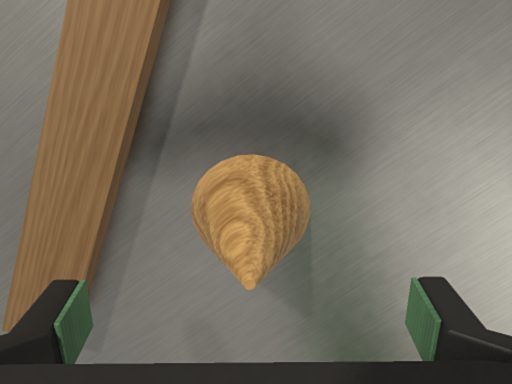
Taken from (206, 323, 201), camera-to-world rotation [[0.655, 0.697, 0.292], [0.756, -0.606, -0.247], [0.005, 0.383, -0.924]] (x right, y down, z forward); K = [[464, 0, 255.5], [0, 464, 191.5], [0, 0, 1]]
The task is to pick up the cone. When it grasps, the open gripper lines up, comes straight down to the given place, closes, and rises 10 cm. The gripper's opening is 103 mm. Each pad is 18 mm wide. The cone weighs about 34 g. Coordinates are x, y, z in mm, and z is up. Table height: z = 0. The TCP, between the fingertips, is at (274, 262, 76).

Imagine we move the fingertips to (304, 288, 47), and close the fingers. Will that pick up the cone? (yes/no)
yes
